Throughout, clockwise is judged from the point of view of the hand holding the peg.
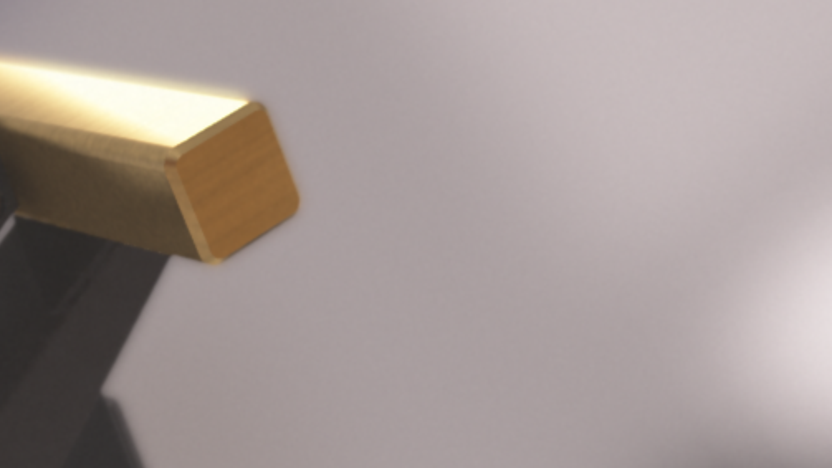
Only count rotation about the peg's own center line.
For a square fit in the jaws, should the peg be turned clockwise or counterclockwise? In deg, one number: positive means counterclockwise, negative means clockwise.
+22
